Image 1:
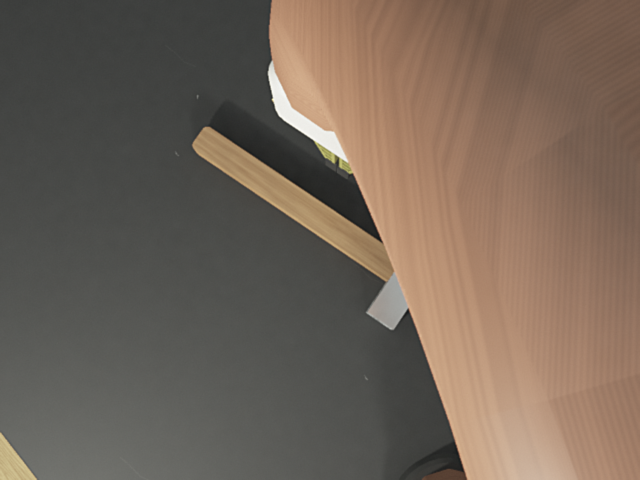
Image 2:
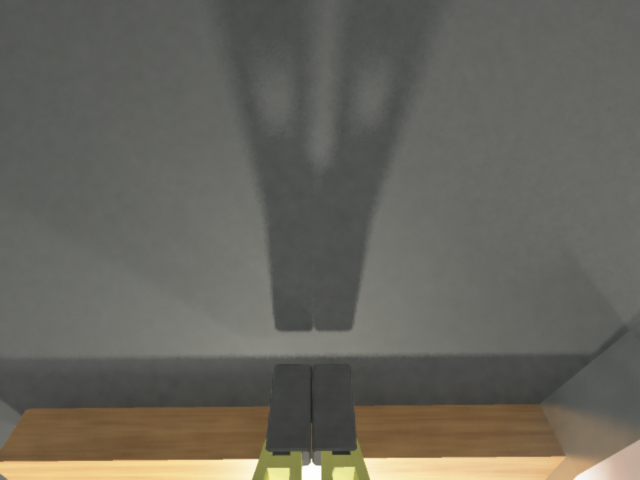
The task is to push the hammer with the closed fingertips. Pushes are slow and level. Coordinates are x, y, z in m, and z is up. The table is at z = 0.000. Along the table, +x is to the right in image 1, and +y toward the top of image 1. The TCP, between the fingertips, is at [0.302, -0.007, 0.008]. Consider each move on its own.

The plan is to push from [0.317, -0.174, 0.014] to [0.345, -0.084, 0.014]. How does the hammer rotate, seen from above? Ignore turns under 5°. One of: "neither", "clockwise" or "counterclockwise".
neither

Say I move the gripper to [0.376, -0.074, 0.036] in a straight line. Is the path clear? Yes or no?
Yes

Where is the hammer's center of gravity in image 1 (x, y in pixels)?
[392, 272]

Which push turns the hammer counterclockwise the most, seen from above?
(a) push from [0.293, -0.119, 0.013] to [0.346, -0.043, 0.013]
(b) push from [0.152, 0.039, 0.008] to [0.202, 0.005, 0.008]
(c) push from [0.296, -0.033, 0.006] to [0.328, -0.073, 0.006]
(c)

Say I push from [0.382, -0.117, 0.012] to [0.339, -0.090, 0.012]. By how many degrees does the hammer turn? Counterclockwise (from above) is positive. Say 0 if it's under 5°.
0

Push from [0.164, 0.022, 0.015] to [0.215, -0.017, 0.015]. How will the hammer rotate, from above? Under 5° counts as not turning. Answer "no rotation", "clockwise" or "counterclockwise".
no rotation

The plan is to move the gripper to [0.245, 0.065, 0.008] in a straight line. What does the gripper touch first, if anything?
Nothing

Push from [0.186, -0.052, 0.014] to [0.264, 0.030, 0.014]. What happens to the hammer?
It slides, and turns clockwise by about 25° (seen from above).

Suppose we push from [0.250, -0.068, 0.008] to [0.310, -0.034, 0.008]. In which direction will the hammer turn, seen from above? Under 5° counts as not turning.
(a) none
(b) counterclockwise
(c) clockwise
c

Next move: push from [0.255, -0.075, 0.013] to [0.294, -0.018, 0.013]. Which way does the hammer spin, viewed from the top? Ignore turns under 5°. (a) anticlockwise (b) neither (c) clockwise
c
